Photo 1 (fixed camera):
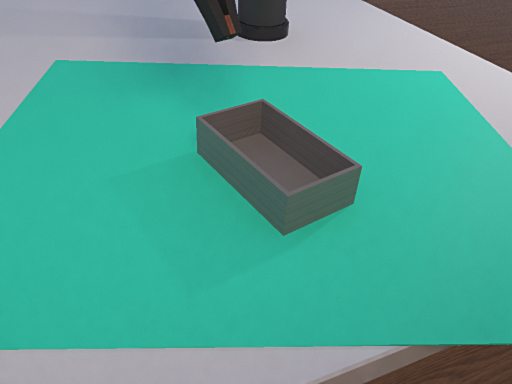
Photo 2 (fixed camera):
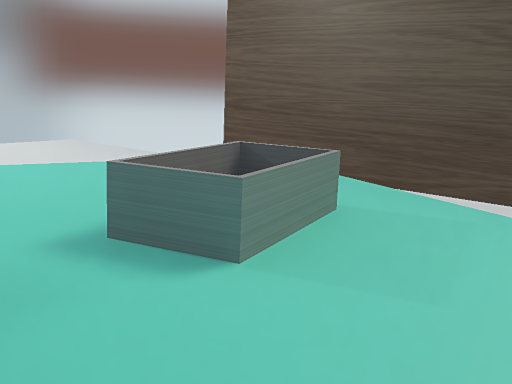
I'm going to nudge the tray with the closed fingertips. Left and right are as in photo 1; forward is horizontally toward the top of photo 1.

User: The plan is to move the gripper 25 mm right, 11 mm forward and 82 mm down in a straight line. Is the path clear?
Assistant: Yes
